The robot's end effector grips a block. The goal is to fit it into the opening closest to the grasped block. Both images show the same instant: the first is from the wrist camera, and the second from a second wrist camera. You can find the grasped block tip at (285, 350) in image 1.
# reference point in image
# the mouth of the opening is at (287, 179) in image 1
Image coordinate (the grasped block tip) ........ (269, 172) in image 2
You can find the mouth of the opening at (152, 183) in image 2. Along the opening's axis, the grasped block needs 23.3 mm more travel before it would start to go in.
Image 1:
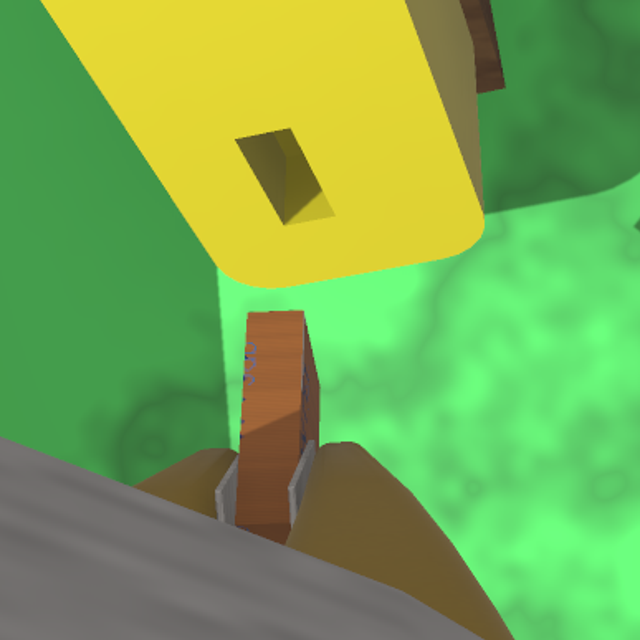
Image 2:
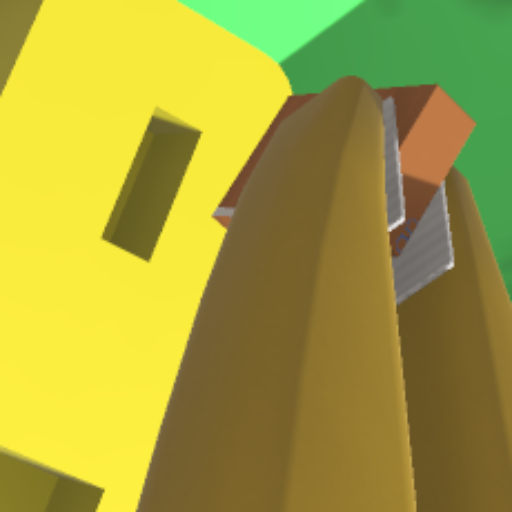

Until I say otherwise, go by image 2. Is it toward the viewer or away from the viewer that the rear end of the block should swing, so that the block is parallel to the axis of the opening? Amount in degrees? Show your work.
If it were straight, the block would be seen about 33° from end-on
It's seen about 33° from end-on
Its rear end leans 33 - 33 = 0°
Answer: 0 deg
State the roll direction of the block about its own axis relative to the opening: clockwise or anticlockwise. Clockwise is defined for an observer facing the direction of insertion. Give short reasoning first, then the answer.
Across its tip, its midline runs from (230, 233) to (307, 113)
Matched to the opening, that would run from (242, 242) to (296, 104)
So it's rolled about 12° clockwise
Answer: Clockwise
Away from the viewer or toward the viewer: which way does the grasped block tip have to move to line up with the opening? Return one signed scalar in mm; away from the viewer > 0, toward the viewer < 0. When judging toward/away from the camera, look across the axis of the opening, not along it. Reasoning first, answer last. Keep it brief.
Image 2: tip at (269, 172), opening at (152, 183)
Image 1: tip at (285, 350), opening at (287, 179)
Let g be the gap along the axis, d the offset away from image 2's camera, and s the offset downward in image 2
s ≈ -1.0 mm
In image 2 it looks 11.8 mm out along the axis: 0.49 g + 0.87 d = 11.8
In image 1 it looks 18.4 mm out along the axis: 0.76 g + 0.47 d - 0.45 s = 18.4
Solving: g = 23.4 mm, d = 0.4 mm
Answer: -0.4
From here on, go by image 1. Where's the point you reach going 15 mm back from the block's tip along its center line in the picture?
(280, 473)
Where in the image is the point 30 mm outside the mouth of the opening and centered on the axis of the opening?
(279, 398)
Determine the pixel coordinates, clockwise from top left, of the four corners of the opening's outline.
(234, 139), (290, 127), (335, 216), (283, 226)
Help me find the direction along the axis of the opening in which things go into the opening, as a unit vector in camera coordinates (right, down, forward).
[-0.04, -0.85, 0.53]
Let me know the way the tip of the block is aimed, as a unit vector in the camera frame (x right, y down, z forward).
[-0.03, -0.85, 0.52]
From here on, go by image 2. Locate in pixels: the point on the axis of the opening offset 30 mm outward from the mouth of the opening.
(303, 182)
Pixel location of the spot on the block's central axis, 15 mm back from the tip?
(357, 170)
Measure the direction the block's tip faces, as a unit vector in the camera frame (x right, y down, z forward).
[-0.60, 0.07, 0.80]
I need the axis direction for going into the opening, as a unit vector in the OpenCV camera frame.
[-0.59, 0.07, 0.80]
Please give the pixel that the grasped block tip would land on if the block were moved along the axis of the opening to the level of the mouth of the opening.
(155, 174)
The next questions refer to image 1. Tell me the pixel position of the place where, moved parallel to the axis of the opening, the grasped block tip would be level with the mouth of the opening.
(290, 184)
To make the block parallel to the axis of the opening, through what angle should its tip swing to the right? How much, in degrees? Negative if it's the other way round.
0
